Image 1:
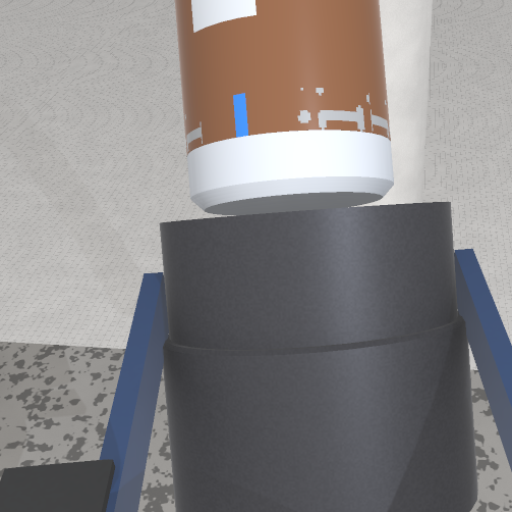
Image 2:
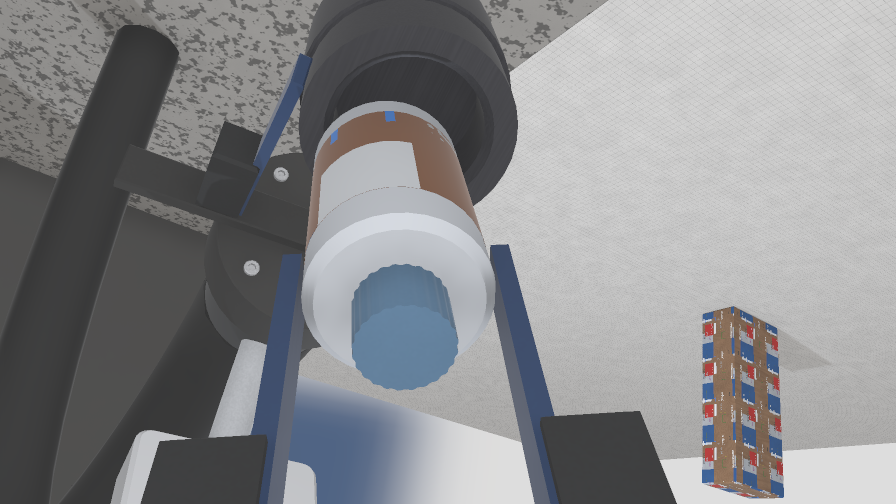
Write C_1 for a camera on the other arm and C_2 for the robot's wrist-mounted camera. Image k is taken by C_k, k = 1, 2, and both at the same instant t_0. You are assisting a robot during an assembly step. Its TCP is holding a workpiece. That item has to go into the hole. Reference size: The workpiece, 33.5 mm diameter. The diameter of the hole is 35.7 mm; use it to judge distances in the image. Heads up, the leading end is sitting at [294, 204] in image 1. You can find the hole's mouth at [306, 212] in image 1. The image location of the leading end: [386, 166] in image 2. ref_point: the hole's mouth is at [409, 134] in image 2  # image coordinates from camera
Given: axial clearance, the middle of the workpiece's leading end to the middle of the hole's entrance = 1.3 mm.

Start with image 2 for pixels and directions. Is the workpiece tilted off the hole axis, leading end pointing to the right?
No
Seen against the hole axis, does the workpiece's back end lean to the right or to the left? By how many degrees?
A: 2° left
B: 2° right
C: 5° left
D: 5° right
B
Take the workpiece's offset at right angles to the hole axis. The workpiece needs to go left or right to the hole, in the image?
Right
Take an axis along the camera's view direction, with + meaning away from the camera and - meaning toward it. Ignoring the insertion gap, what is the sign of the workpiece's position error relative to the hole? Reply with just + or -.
+
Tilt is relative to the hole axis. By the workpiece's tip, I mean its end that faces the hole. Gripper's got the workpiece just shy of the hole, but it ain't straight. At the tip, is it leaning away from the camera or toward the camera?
Away
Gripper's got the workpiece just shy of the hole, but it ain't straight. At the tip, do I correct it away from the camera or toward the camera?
Toward
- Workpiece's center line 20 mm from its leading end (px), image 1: [284, 84]
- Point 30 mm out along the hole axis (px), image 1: [293, 41]
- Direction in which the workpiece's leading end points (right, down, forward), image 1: [0.08, 1.00, -0.02]
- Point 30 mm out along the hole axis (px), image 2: [415, 199]
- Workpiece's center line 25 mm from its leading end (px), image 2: [391, 214]
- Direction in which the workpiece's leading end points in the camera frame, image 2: [-0.12, -0.51, 0.85]
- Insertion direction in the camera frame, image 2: [-0.09, -0.57, 0.81]
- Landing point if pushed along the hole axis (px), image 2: [386, 163]
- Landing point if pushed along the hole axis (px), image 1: [294, 212]
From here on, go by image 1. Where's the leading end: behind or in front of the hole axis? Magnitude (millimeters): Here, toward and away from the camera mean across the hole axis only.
In front, 9.3 mm
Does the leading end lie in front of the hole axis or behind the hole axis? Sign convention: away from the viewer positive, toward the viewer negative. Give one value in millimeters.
-9.3
